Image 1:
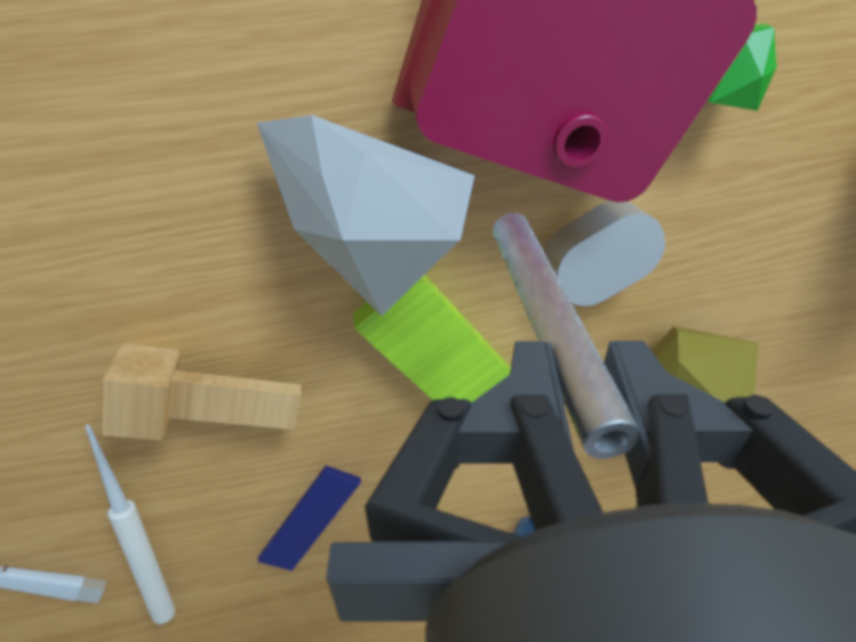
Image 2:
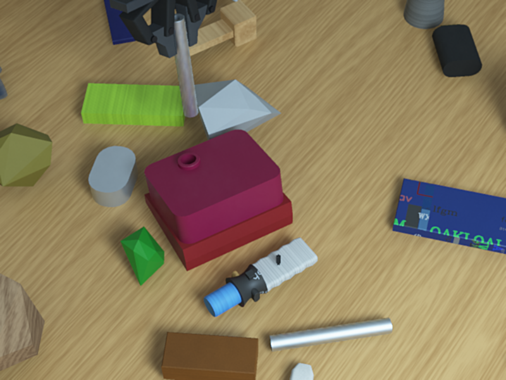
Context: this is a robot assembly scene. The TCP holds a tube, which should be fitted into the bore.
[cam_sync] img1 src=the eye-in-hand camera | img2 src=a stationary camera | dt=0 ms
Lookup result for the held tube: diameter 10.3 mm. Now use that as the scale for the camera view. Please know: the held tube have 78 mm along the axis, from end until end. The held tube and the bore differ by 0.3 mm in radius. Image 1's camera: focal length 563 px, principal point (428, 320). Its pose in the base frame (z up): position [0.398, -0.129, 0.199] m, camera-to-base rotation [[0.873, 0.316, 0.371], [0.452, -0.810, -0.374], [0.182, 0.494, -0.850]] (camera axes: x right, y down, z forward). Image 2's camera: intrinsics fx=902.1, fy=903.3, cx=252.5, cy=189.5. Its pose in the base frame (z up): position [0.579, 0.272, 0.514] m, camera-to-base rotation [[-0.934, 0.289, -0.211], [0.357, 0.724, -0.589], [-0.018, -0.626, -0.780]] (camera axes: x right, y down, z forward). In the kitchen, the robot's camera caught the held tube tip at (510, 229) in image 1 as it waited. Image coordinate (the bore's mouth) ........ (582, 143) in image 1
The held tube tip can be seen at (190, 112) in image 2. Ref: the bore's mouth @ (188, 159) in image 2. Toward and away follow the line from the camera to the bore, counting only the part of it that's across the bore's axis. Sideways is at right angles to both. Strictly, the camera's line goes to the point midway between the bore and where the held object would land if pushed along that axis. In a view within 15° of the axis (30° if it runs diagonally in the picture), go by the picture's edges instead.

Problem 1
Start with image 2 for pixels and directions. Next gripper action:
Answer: Swing the tube's tail end 2° to the far side, pivoting on its leading end. Shift the tube 8 mm left and 28 mm to the near side. Then guide it straight in.
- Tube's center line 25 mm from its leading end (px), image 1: (533, 277)
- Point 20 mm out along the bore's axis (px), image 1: (606, 173)
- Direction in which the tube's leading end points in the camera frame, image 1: [-0.12, -0.61, 0.78]
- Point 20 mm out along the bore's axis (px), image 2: (183, 136)
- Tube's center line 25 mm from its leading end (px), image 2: (186, 84)
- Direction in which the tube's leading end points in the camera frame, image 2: [0.07, 0.73, 0.68]
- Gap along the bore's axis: 18 mm
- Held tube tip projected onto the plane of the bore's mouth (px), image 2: (194, 133)
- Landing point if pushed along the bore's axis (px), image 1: (497, 198)
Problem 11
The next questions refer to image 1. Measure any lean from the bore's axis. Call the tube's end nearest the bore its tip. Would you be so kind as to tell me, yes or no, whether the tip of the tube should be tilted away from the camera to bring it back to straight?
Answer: No
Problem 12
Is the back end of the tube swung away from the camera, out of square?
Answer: No
